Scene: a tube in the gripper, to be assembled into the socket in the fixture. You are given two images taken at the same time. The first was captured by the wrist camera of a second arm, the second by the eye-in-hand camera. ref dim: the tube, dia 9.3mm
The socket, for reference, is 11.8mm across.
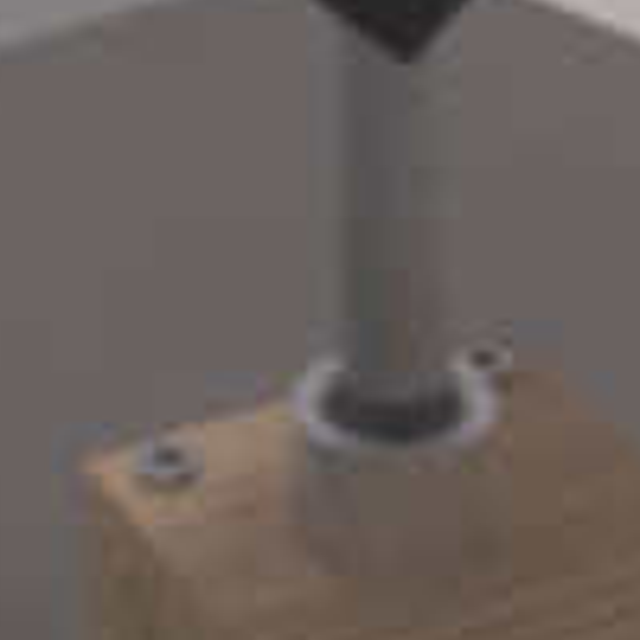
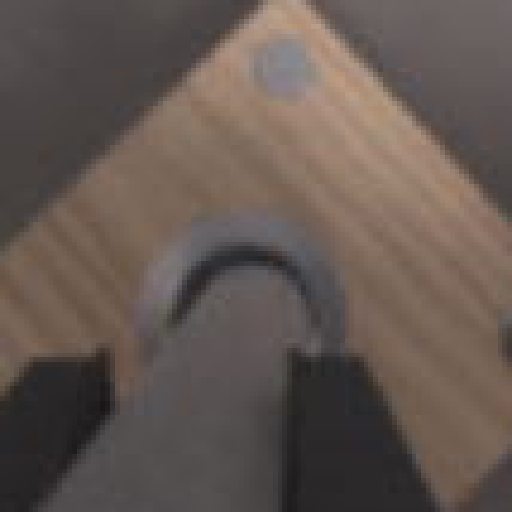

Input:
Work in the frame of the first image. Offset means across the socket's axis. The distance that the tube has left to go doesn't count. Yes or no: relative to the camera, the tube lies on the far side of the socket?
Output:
Yes
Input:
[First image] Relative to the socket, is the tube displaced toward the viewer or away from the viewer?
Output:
Away from the viewer
